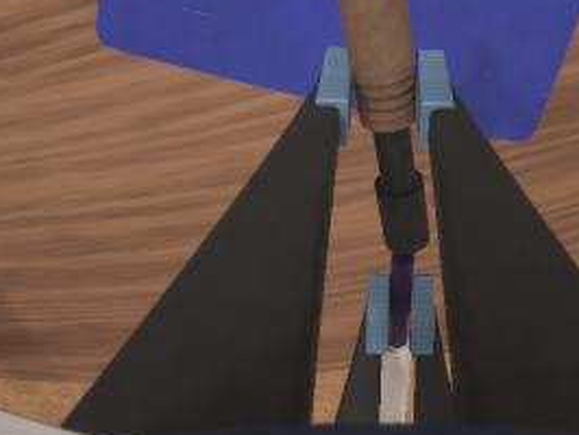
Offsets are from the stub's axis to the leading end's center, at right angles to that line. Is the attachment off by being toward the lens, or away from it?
Toward the lens, 4.1 mm.
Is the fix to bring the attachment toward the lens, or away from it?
Away from the lens, 4.1 mm.
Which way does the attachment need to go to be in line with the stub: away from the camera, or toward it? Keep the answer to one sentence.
It needs to go away from the camera.
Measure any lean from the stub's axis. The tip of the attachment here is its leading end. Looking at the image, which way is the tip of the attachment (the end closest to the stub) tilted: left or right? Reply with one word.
right
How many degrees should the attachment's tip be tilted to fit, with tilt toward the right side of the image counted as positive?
-9.0°
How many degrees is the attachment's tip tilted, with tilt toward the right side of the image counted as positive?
9.0°
